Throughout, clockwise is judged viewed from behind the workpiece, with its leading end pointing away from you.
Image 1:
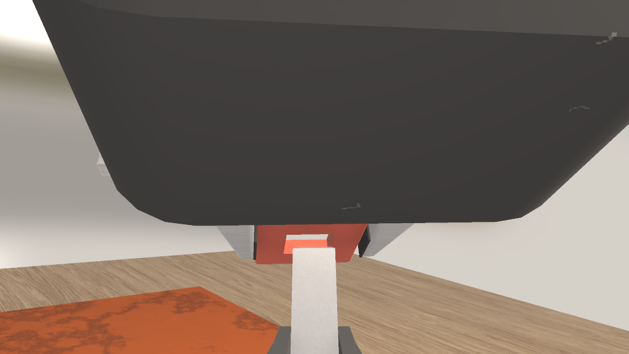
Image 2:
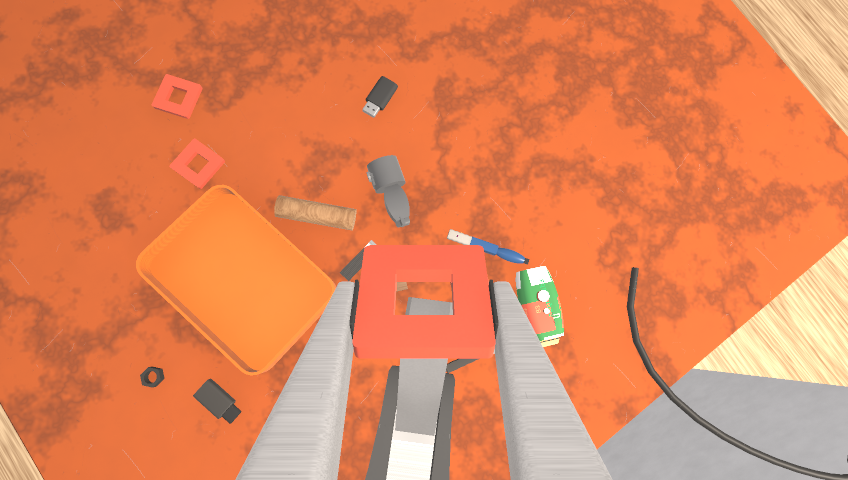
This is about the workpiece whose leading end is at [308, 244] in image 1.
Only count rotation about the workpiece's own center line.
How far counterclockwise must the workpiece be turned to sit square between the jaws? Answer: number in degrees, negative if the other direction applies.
0
